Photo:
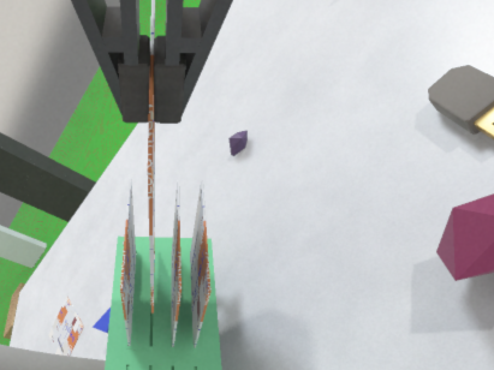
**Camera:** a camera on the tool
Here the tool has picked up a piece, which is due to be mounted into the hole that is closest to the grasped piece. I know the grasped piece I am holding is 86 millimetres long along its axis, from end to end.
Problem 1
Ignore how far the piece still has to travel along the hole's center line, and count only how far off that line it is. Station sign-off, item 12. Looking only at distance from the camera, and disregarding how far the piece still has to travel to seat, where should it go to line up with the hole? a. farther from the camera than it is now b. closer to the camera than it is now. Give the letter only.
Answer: b
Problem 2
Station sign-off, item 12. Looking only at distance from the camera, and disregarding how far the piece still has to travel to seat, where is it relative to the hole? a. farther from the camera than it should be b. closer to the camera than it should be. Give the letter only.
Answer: a
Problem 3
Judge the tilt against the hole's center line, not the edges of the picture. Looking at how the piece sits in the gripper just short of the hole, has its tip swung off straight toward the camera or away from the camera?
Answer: Its tip has swung 8° away from the camera.
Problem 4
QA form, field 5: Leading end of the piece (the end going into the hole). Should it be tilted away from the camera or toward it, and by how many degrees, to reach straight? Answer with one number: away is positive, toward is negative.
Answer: -8°
